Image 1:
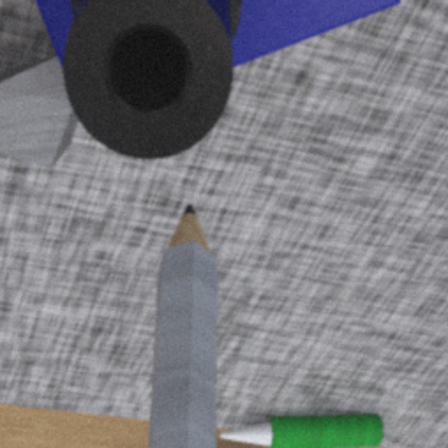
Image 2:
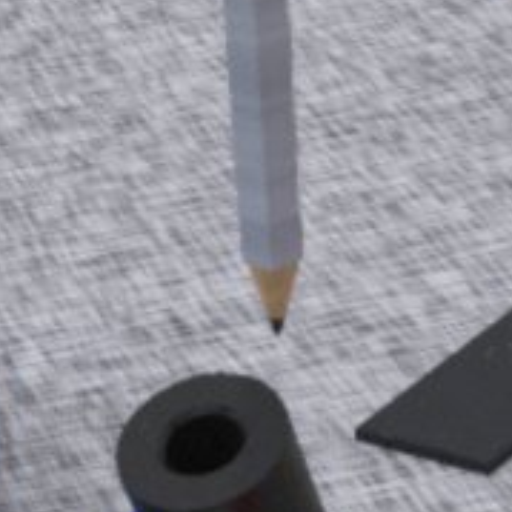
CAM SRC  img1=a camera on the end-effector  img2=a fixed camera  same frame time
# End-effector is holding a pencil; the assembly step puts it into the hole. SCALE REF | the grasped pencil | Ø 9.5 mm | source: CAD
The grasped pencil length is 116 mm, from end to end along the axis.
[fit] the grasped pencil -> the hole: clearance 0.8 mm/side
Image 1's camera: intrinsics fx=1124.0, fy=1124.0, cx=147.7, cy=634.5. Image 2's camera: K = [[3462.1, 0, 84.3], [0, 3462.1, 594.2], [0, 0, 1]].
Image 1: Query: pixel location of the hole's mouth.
(147, 72)
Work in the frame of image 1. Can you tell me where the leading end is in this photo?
(189, 206)
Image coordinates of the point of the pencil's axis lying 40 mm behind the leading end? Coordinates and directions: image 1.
(183, 394)
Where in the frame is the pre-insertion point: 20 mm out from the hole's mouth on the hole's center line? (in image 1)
(142, 121)
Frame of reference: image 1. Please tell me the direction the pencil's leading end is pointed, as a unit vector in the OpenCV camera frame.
[0.04, -0.84, 0.54]
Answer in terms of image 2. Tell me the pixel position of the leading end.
(278, 332)
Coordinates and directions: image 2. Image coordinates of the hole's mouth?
(201, 440)
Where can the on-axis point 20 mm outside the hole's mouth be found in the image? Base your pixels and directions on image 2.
(161, 340)
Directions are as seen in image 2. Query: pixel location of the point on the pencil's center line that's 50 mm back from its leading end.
(257, 22)
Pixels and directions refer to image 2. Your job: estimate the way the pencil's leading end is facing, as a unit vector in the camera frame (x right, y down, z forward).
[0.09, 0.75, 0.66]
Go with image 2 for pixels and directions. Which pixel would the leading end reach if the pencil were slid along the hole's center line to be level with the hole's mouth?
(278, 334)
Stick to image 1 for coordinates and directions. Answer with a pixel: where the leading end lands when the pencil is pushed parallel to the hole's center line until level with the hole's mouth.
(189, 206)
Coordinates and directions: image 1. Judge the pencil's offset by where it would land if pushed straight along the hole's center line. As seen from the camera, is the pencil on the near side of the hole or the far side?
far
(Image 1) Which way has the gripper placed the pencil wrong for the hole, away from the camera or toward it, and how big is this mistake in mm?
Away from the camera, 19 mm.
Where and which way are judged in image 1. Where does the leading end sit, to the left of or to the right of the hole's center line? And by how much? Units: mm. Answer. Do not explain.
right, 8 mm
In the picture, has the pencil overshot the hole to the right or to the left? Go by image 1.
It has overshot to the right.
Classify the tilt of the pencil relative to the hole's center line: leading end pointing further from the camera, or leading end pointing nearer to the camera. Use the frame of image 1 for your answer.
nearer
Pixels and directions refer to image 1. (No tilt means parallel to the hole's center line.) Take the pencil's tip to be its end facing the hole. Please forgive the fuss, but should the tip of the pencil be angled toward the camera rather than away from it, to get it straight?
No
